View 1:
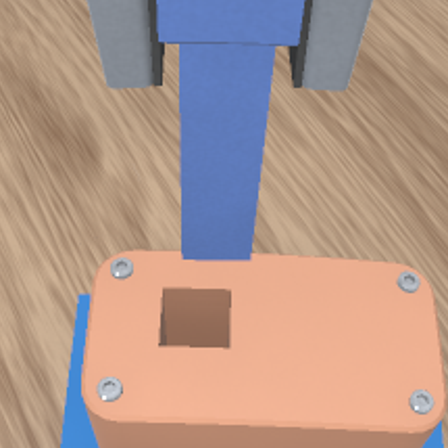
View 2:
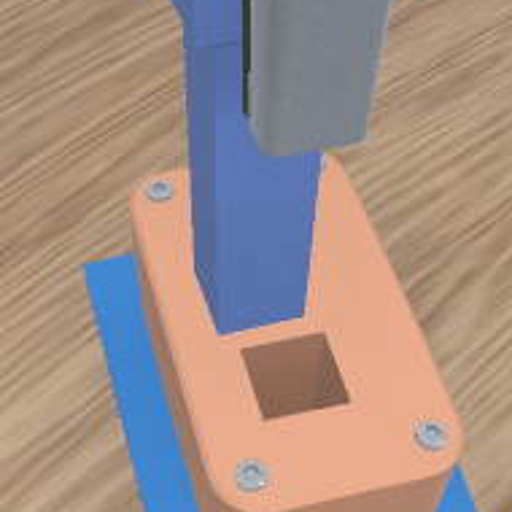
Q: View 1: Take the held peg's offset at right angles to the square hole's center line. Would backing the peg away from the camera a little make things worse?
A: Yes
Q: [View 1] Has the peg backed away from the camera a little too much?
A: Yes
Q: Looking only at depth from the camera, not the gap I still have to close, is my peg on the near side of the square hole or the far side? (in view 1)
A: It's on the far side.
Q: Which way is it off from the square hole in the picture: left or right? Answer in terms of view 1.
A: Right
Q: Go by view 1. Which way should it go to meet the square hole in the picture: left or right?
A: Left
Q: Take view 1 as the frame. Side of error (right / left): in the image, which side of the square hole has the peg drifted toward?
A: Right
